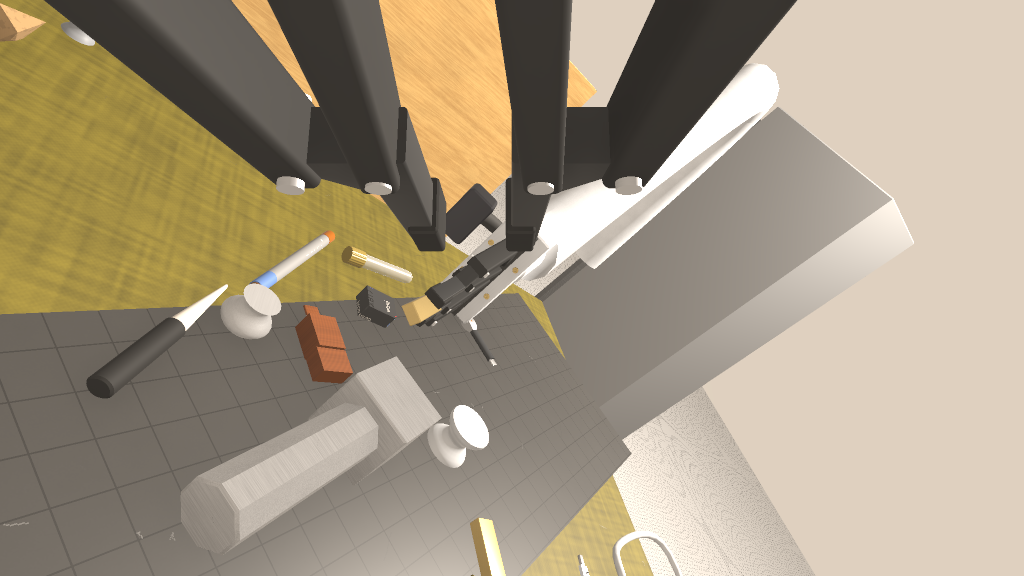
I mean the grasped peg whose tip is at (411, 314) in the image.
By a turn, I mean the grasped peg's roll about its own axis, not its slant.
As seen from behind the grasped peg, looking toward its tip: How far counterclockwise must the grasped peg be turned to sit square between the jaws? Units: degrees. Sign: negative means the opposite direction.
-20
